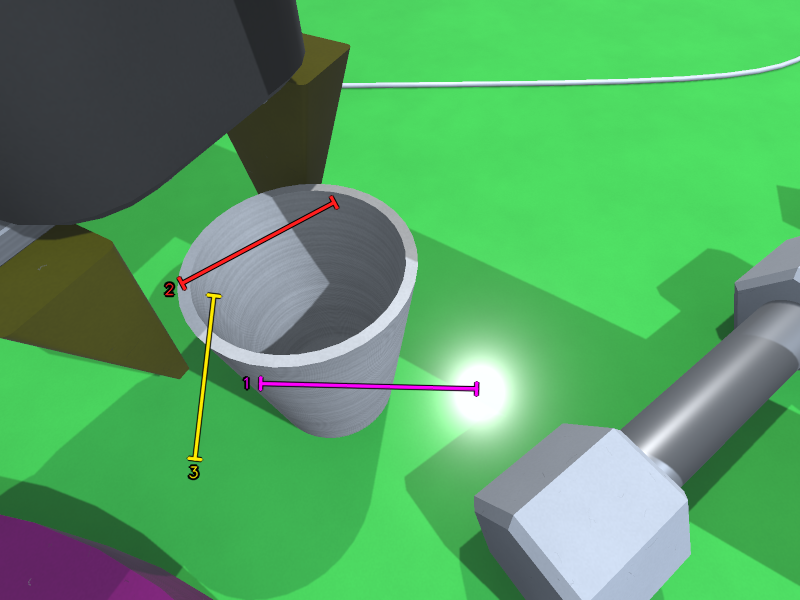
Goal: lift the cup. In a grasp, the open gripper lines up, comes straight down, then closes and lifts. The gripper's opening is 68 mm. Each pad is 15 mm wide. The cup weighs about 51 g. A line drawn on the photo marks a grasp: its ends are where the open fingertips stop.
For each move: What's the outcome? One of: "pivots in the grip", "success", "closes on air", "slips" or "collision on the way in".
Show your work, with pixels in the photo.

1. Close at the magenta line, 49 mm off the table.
Open fingertips: (260, 383) and (476, 388)
Way in: a finger hits the cup at (211, 346).
Answer: collision on the way in
